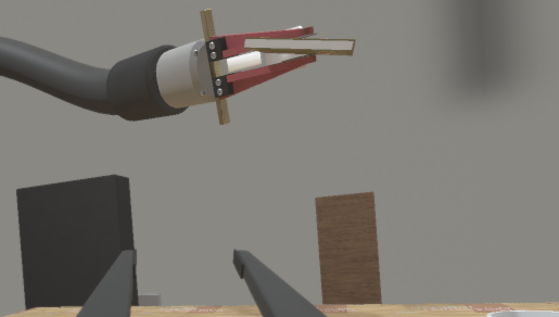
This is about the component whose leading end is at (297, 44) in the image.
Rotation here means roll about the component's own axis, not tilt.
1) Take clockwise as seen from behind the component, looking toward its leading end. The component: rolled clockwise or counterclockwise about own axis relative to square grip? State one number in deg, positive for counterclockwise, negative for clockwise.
16
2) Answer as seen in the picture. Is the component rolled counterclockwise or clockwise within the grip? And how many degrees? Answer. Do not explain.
16° clockwise
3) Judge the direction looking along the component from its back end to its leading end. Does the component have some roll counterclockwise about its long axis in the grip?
Yes
